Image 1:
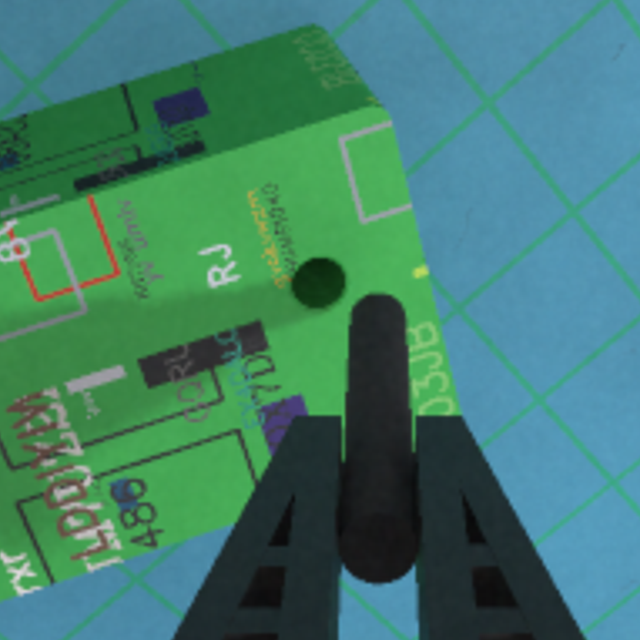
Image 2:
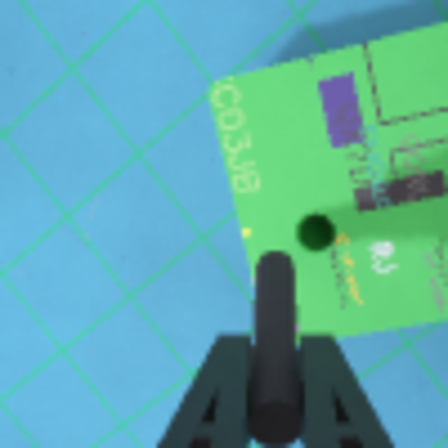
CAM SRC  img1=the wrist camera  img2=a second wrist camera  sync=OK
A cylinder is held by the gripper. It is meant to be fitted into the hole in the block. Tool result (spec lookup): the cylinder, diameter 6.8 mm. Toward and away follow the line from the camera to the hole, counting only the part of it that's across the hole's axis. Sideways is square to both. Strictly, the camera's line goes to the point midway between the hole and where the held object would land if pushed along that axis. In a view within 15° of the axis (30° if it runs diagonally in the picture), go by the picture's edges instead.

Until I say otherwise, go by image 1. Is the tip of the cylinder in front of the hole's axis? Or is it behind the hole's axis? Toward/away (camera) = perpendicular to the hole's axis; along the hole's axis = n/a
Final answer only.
in front
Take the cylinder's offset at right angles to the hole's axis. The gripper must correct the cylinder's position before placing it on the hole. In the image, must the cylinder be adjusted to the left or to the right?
To the left
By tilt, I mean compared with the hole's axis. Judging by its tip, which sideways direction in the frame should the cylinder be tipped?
Left
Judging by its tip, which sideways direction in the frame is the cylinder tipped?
Right
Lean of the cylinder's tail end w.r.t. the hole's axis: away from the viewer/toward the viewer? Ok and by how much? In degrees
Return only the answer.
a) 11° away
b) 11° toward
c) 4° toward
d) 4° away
b
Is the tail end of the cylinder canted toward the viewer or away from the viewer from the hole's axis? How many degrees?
11° toward
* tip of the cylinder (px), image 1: (378, 319)
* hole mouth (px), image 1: (319, 284)
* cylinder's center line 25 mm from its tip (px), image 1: (378, 398)
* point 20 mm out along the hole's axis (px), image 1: (352, 352)
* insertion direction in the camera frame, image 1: [-0.22, -0.53, 0.82]
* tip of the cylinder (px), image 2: (275, 268)
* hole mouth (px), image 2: (315, 233)
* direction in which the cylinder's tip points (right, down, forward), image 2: [0.01, -0.44, 0.90]
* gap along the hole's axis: 18 mm
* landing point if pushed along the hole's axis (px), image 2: (297, 248)
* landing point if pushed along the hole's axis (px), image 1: (345, 260)
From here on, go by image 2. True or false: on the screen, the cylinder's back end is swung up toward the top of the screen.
False
